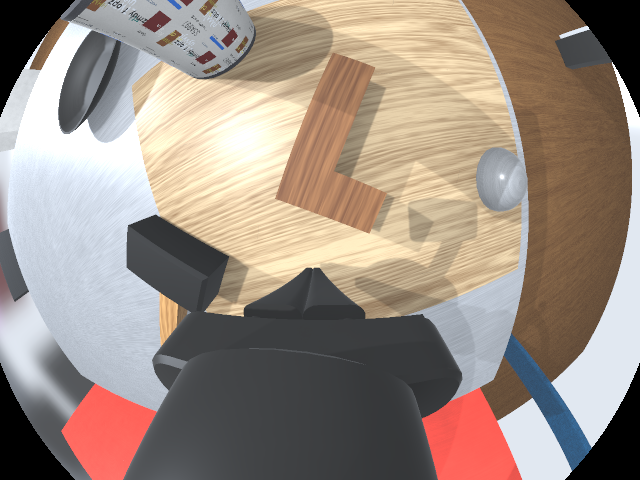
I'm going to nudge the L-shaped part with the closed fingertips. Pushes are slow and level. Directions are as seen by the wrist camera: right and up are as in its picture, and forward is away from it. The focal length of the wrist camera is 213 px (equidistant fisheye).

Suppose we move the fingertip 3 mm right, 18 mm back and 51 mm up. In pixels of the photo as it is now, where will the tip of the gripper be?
(317, 189)

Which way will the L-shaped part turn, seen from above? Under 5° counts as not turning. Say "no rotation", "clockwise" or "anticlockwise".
no rotation

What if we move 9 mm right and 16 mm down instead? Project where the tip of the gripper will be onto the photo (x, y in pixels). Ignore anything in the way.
(326, 295)

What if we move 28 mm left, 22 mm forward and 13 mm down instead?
(277, 284)

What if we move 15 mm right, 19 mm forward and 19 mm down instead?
(334, 293)

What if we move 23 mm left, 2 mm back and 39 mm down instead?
(280, 327)

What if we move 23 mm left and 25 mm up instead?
(279, 235)
